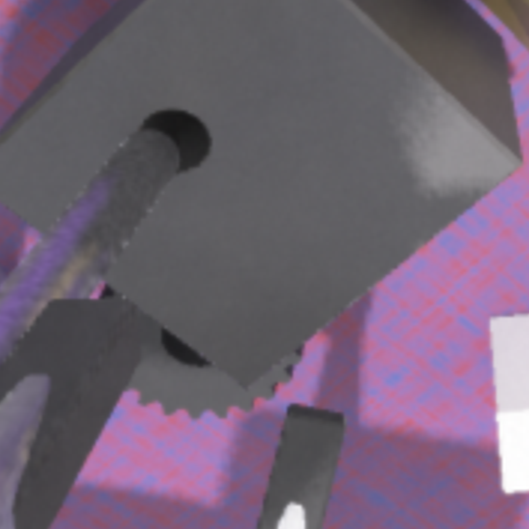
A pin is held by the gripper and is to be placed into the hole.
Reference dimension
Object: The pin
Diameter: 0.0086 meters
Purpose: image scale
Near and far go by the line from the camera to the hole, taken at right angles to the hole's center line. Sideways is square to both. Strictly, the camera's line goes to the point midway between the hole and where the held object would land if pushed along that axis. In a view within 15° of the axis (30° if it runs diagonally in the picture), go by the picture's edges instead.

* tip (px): (150, 157)
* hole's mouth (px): (173, 141)
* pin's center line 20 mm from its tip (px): (91, 233)
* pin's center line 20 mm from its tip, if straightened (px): (102, 246)
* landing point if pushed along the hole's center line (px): (155, 148)
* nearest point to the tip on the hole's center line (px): (169, 150)
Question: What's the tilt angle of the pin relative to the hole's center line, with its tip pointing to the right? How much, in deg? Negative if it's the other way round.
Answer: 5
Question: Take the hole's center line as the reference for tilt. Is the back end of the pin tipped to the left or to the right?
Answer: left
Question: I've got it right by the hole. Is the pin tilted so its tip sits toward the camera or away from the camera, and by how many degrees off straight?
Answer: Tip away from the camera, 3°
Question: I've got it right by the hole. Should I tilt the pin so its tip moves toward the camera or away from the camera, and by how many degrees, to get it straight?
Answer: Tip toward the camera, 3°
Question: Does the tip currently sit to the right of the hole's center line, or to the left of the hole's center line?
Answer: left
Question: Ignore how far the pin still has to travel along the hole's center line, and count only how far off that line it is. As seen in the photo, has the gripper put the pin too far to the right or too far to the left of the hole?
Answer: It has put it too far to the left.
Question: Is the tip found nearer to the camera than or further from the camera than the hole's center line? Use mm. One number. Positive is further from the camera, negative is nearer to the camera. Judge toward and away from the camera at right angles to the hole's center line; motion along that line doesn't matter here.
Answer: 2.2
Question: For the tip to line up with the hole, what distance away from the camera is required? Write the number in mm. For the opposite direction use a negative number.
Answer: -2.2
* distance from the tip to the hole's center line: 3.0 mm
